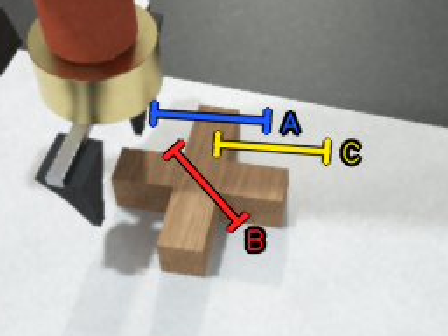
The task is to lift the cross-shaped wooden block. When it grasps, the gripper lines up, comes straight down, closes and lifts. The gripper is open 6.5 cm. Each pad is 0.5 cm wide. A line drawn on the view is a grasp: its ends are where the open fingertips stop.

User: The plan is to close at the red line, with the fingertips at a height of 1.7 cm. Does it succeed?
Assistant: Yes.
